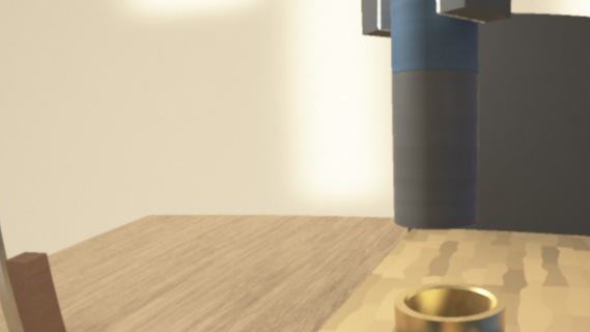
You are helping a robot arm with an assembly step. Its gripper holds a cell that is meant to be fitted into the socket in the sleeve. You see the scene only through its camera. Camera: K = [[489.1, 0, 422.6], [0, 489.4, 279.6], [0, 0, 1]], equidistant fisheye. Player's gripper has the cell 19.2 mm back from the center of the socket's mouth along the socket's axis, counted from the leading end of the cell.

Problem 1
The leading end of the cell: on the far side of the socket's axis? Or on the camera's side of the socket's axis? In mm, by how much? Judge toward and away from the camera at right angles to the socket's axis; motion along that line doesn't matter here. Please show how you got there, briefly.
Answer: Tip at (436, 222), socket at (450, 299)
Gap along the axis ≈ 19.2 mm
Pushed straight in, it lands at (436, 294)
Its miss has a component of 4.8 px away from the camera
Scale that way ≈ 1.33 px/mm
Offset = 4.8 / 1.33 = 3.6 mm
Answer: 3.6 mm to the far side
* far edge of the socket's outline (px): (449, 286)
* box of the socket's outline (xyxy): [407, 286, 493, 316]
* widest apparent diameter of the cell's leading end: 84 px
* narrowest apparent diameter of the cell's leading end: 16 px
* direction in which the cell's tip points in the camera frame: [0.01, 0.95, 0.31]
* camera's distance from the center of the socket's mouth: 12.4 cm
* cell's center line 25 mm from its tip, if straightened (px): (435, 121)
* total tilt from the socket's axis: 0°
